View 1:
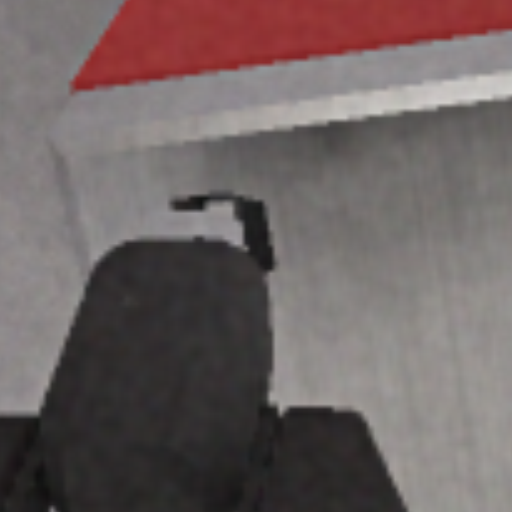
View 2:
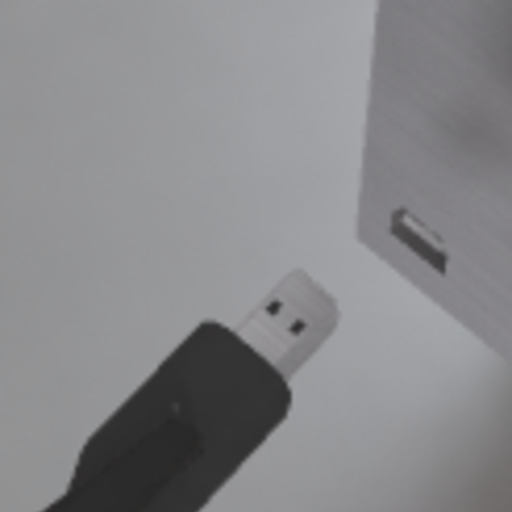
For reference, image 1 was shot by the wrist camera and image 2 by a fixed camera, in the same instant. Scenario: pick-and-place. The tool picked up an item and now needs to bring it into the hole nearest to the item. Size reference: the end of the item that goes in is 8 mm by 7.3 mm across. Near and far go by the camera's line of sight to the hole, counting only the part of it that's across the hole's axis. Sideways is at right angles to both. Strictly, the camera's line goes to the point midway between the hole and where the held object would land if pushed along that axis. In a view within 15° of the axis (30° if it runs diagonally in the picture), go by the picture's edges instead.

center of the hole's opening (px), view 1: [224, 241]
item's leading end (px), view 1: [199, 257]
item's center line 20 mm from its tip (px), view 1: [169, 372]
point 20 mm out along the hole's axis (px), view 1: [196, 333]
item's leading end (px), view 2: [314, 295]
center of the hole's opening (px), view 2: [419, 238]
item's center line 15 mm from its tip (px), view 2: [229, 385]
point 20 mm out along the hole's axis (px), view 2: [305, 351]
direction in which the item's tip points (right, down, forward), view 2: [0.65, -0.67, 0.36]
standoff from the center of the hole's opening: 14.2 mm
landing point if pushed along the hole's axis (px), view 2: [394, 217]
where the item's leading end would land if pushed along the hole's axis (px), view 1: [219, 197]
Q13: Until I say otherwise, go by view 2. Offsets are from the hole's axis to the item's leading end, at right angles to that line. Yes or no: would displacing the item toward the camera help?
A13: Yes
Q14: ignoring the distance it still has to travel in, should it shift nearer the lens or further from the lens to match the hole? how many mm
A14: nearer the lens, 0.8 mm
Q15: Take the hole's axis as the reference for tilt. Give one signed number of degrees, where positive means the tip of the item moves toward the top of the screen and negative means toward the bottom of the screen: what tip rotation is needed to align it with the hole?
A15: -2
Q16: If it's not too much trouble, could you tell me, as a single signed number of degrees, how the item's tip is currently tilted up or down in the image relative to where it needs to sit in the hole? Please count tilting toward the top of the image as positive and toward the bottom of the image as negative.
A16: +2°
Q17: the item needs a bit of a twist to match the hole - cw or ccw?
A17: ccw
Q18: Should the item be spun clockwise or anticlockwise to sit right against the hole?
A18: anticlockwise
